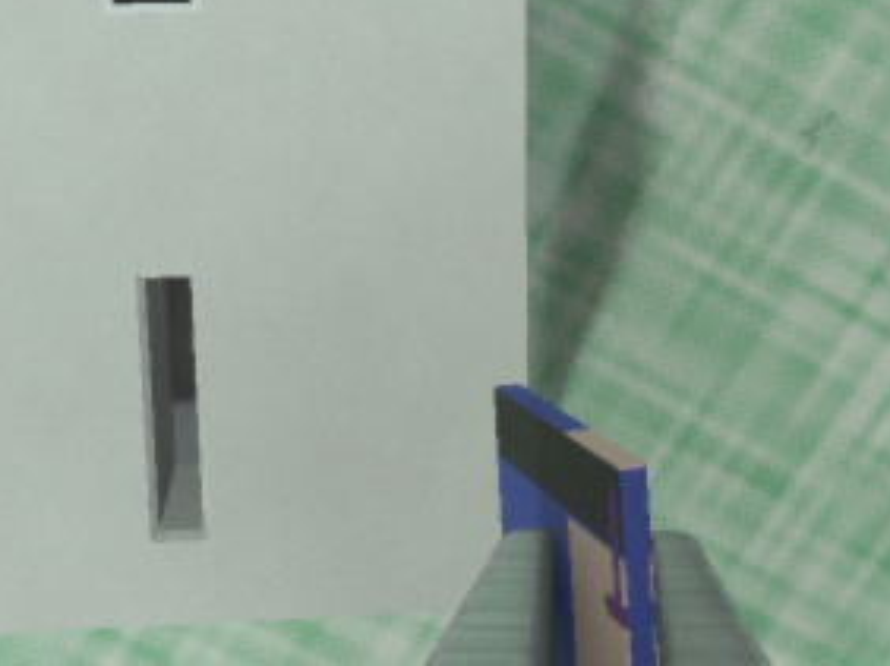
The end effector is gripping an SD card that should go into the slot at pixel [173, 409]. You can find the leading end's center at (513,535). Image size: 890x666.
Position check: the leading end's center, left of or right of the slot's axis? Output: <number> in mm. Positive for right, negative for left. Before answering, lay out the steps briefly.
Leading end at (513,535), slot at (173,409)
Gap along the axis ≈ 25.7 mm
Pushed straight in, it lands at (498,383)
Its miss has a component of 321.5 px right
Scale that way ≈ 10.66 px/mm
Offset = 321.5 / 10.66 = 30.2 mm
So: +30.2

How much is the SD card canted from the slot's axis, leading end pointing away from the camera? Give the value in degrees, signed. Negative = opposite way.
+19

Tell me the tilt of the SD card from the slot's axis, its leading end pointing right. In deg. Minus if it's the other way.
-10

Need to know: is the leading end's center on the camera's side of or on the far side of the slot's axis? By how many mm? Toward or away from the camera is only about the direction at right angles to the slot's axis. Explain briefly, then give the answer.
Leading end at (513,535), slot at (173,409)
Gap along the axis ≈ 25.7 mm
Pushed straight in, it lands at (498,383)
Its miss has a component of 43.5 px towards the camera
Scale that way ≈ 9.73 px/mm
Offset = 43.5 / 9.73 = 4.5 mm
So: 4.5 mm to the camera's side

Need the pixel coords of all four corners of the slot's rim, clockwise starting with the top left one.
(143,280), (190,279), (202,533), (158,535)

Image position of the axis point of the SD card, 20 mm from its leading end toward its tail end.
(587,604)

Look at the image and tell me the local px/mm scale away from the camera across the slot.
9.8

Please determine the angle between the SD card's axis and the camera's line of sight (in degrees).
20

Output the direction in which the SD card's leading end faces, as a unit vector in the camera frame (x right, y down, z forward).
[-0.29, 0.09, 0.95]
